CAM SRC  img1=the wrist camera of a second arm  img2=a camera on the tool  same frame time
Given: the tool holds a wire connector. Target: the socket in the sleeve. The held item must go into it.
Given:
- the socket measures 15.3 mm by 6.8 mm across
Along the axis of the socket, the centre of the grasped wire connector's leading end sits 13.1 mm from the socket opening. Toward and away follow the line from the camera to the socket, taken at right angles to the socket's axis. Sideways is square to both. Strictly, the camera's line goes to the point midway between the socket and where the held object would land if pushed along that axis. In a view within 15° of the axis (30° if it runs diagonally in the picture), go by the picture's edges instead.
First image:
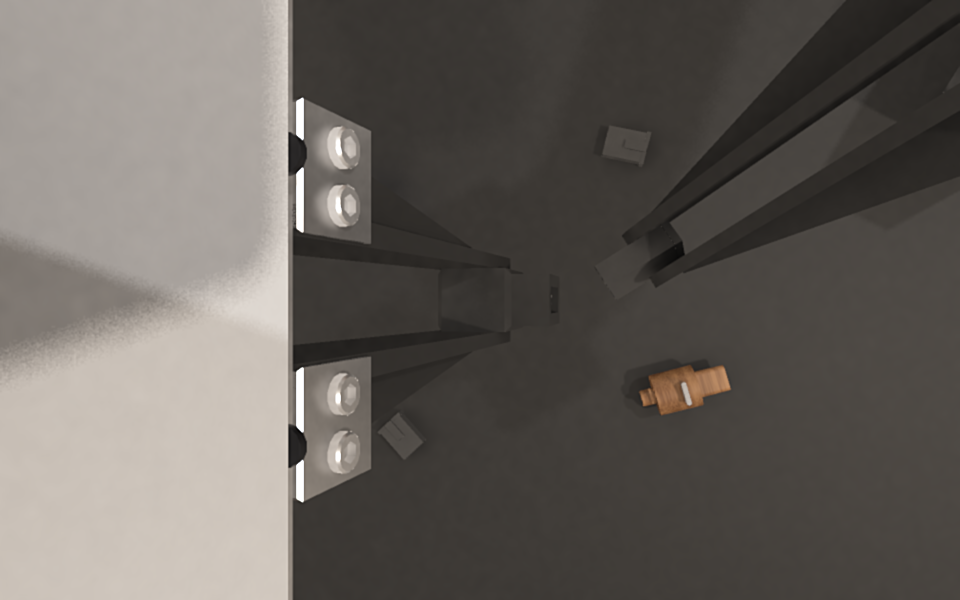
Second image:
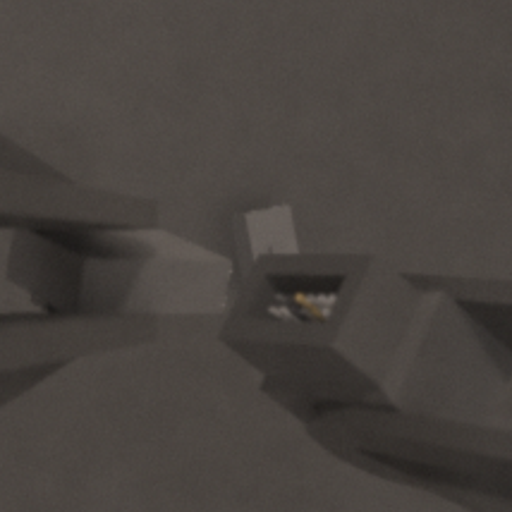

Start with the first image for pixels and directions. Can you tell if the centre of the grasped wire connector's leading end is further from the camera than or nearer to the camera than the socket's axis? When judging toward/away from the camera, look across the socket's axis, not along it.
Further
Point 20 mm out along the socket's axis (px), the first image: (632, 299)
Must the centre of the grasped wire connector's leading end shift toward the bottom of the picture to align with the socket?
Yes
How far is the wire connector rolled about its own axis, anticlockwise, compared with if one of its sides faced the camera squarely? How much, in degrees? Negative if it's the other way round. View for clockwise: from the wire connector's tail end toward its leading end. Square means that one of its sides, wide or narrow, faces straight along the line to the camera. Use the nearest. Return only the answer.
-18
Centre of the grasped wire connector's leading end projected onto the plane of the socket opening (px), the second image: (261, 324)
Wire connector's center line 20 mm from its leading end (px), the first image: (671, 242)
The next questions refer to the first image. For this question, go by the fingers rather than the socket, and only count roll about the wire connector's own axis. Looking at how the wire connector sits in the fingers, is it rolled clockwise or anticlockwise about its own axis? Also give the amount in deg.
Clockwise, 15°
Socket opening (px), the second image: (293, 297)
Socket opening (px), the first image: (554, 299)
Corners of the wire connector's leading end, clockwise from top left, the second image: (162, 229), (233, 260), (224, 313), (154, 278)
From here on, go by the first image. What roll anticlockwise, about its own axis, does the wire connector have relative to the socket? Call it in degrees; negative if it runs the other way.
-15
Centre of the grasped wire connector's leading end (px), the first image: (605, 284)
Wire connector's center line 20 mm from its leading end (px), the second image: (54, 269)
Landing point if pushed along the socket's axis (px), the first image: (556, 284)
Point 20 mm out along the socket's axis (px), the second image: (186, 209)
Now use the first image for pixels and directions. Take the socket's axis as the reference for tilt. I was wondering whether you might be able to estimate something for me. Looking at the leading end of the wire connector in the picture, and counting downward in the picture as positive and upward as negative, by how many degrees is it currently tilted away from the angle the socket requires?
+32°
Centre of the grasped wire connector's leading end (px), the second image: (192, 270)
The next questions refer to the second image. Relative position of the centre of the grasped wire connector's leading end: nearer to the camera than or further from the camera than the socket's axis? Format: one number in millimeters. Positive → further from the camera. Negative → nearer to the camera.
2
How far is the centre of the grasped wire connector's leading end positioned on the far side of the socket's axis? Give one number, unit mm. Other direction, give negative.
2
